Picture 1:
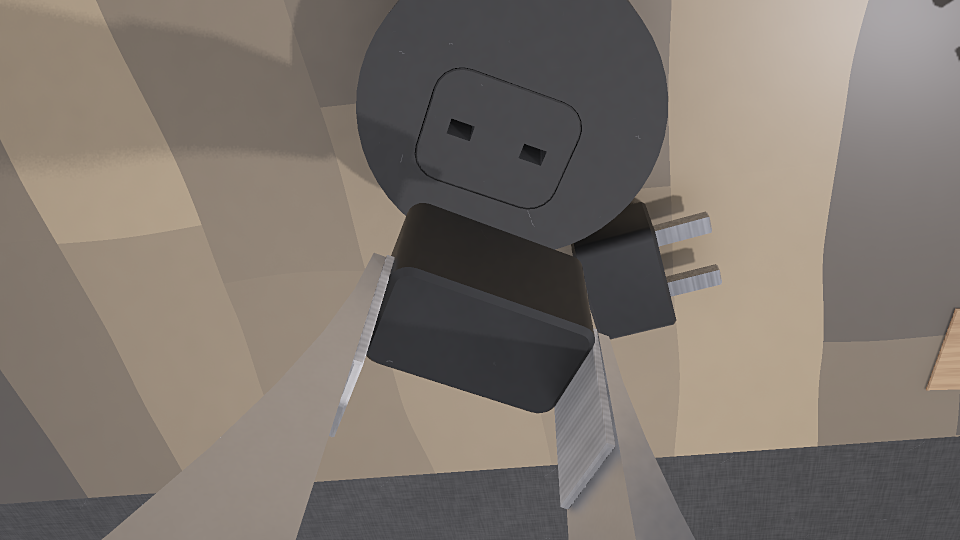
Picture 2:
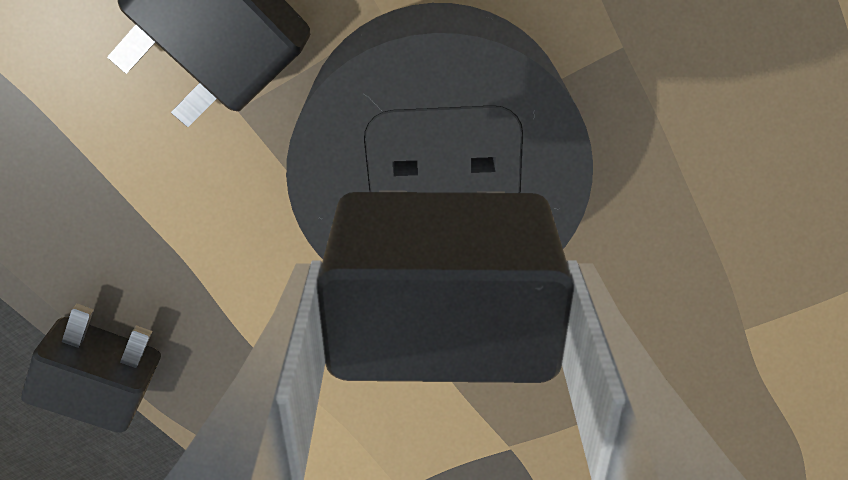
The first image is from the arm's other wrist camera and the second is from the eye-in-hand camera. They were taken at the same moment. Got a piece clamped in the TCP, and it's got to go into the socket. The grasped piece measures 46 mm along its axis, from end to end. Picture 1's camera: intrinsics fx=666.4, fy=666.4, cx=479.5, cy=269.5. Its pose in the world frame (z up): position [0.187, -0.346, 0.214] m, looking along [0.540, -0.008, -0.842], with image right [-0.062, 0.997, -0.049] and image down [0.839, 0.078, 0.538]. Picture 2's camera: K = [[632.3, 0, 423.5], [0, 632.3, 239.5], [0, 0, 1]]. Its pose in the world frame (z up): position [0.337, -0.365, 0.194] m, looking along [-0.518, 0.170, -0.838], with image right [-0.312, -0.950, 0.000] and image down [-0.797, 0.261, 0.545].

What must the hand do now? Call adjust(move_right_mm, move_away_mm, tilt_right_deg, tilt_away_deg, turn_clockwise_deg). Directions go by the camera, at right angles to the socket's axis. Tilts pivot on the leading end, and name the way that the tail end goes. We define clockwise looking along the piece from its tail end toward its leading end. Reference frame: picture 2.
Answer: adjust(1.1, 9.7, 1, 0, -3)
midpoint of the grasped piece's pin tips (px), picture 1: [484, 230]
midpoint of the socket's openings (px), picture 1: [496, 142]
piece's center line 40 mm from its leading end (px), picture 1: [478, 329]
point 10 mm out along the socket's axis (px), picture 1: [495, 156]
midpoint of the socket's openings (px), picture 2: [444, 166]
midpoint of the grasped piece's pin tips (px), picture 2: [441, 197]
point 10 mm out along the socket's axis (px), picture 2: [445, 183]
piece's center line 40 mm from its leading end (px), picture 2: [443, 309]
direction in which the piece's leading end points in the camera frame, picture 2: [0.01, -0.54, 0.84]
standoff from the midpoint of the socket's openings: 35.0 mm
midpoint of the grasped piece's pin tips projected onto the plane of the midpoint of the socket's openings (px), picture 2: [438, 135]
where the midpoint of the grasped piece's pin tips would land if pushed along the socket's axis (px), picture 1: [489, 172]
